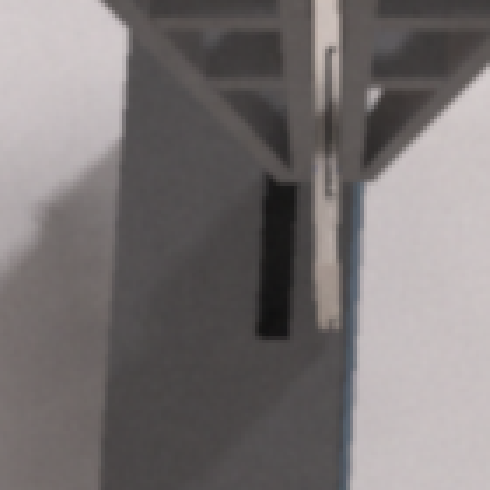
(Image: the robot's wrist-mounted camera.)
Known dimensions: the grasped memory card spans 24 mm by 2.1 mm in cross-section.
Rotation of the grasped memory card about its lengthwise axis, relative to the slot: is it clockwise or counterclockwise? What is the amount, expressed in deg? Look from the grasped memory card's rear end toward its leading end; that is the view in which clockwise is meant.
3 degrees counterclockwise
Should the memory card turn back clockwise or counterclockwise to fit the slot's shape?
clockwise
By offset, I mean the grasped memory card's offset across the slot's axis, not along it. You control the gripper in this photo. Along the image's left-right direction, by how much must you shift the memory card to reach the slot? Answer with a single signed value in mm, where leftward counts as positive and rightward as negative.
+6 mm
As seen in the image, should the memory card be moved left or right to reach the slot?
Left
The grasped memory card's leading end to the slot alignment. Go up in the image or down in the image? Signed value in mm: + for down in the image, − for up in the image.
0
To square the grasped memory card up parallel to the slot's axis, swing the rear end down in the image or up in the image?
Down
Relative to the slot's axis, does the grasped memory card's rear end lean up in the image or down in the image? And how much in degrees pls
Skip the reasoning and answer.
3 degrees up
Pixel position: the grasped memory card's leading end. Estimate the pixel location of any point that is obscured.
x=329, y=220
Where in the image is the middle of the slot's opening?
x=279, y=222
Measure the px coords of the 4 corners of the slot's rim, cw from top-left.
x=268, y=106, x=302, y=108, x=290, y=339, x=255, y=338
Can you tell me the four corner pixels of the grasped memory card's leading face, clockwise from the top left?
x=320, y=112, x=339, y=112, x=339, y=329, x=320, y=329
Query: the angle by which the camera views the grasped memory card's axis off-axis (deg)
14
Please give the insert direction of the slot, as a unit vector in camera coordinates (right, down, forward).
[0.00, 0.09, 1.00]
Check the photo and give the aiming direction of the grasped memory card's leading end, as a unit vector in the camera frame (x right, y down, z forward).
[0.01, 0.13, 0.99]
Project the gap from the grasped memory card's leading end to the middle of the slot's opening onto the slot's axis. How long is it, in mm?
Hard to tell from nearly end-on: probably 0 to 10 mm. A look from the side would help.
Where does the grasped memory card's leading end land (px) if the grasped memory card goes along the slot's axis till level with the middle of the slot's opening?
x=329, y=224
